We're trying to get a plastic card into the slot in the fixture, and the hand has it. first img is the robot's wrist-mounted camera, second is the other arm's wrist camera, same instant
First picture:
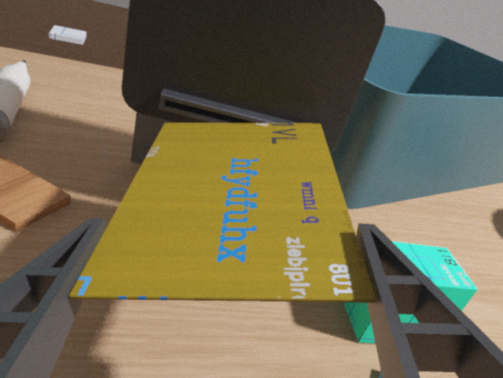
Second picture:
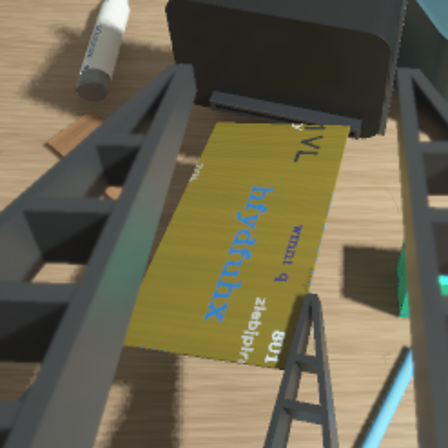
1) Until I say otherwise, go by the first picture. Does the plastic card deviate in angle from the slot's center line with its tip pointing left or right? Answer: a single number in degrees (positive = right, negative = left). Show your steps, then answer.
Tip at (242, 124)
50 mm back along its center line: (233, 196)
If it were straight, that would be at (232, 203)
The difference has a component of 0.9 px right
At about 4.02 px/mm, that's 0.9 / 4.02 = 0.2 mm
Its tail end leans asin(0.2 / 50) = 0° that way
Final answer: 0

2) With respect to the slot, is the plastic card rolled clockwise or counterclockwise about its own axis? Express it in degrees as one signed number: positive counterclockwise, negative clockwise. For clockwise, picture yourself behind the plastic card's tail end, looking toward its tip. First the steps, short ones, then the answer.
Across its tip, its midline runs from (169, 123) to (316, 124)
Matched to the slot, that would run from (169, 105) to (312, 141)
So it's rolled about 15° counterclockwise
Final answer: 15

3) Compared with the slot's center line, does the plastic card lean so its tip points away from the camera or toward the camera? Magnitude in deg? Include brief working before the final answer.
If it were straight, the plastic card would be seen about 23° from end-on
It's seen about 21° from end-on
Its tail end leans 23 - 21 = 2° toward the camera, so its tip points away from the camera
Final answer: away, 2°

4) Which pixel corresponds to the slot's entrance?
(242, 122)

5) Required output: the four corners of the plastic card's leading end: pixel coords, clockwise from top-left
(169, 122), (316, 123), (316, 125), (169, 125)

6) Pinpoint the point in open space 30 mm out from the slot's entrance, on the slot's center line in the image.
(237, 163)

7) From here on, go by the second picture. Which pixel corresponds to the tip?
(281, 124)

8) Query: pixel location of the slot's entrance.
(283, 120)

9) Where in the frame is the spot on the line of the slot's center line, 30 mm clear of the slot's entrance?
(260, 186)

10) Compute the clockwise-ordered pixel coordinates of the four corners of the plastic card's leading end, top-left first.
(220, 122), (346, 125), (346, 126), (220, 123)

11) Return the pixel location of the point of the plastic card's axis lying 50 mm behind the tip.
(239, 241)

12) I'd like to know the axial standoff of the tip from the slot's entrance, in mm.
2.5 mm

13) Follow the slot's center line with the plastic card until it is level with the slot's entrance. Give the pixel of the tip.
(283, 119)

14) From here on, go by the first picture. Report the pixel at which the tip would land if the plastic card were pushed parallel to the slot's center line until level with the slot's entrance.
(242, 121)

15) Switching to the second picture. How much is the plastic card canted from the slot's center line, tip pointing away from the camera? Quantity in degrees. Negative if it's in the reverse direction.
2

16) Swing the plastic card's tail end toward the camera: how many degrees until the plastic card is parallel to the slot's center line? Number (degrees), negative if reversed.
-2

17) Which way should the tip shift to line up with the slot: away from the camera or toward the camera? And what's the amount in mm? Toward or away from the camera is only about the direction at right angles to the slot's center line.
away, 0.6 mm
